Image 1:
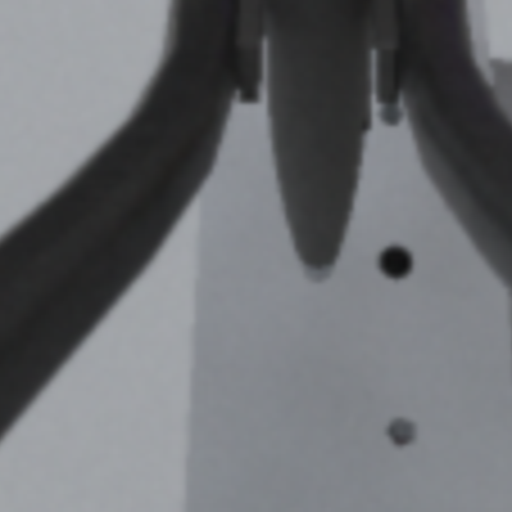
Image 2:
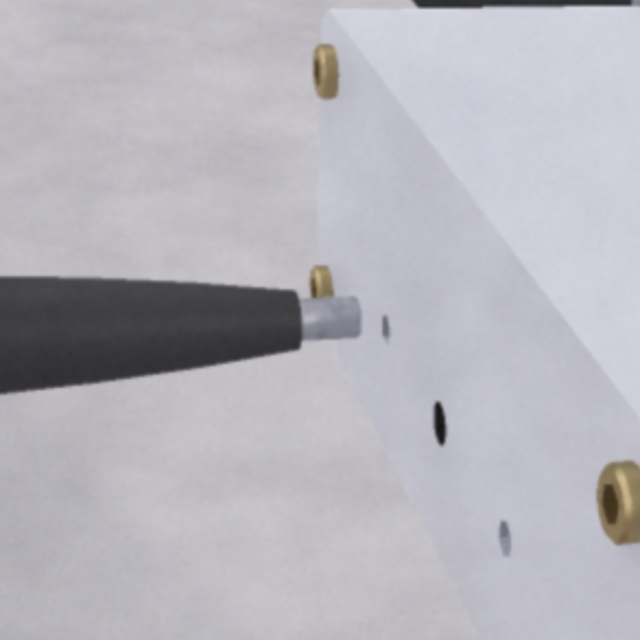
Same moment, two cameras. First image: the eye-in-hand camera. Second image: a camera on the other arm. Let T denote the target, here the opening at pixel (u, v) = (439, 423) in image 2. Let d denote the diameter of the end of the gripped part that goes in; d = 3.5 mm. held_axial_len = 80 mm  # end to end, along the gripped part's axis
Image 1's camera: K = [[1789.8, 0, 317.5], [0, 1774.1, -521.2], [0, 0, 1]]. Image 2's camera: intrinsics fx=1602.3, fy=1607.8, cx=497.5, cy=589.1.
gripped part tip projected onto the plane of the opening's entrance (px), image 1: [316, 294]
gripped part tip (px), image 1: [318, 267]
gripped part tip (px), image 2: [357, 317]
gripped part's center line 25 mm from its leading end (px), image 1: [318, 155]
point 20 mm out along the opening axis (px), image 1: [405, 177]
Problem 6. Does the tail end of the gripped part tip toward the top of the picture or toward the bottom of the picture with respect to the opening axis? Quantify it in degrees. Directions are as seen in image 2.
1° up
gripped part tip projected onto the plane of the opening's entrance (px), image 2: [433, 311]
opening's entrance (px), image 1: [395, 262]
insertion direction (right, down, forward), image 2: [0.95, -0.12, 0.30]
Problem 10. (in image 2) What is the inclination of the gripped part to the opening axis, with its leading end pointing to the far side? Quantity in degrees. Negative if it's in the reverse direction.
1
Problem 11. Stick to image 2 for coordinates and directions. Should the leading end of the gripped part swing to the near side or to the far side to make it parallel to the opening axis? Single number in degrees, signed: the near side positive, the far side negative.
1
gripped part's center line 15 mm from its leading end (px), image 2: [177, 326]
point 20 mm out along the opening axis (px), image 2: [210, 445]
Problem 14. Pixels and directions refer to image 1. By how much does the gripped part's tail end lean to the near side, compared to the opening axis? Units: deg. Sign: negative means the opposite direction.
0
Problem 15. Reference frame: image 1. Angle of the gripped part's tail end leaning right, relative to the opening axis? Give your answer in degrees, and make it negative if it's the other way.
-1
